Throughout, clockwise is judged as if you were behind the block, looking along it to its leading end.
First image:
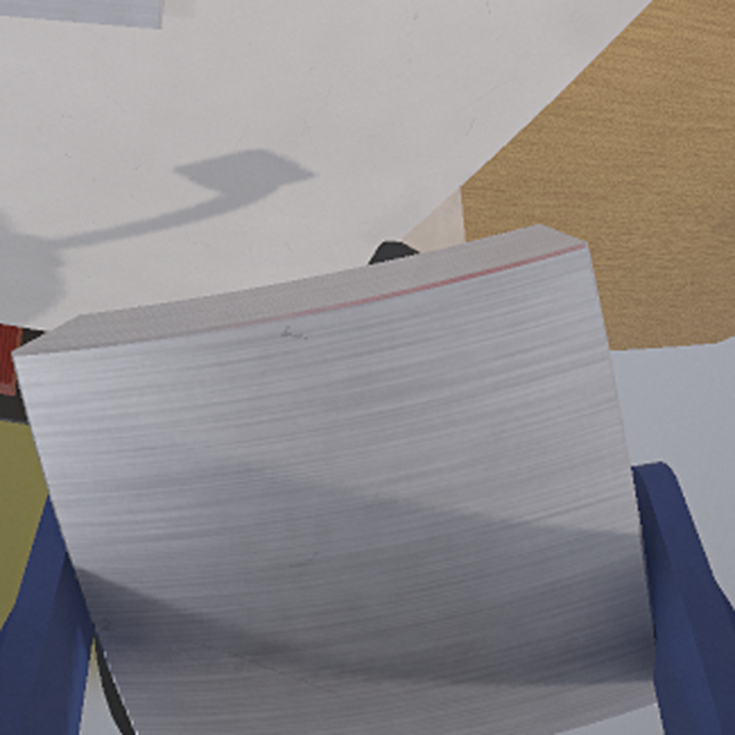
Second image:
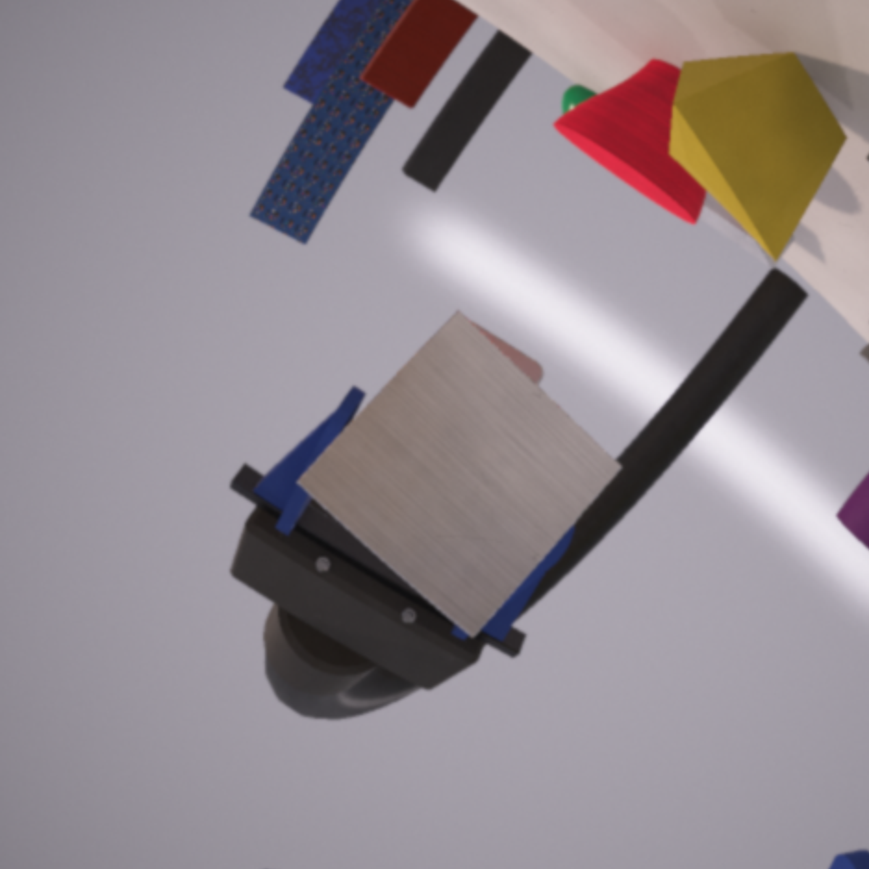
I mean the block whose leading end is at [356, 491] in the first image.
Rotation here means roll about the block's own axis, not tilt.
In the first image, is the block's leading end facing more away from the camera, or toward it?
Away
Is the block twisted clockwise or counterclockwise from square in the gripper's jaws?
Counterclockwise
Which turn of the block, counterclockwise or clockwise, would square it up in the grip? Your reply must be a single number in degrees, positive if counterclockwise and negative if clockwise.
-10
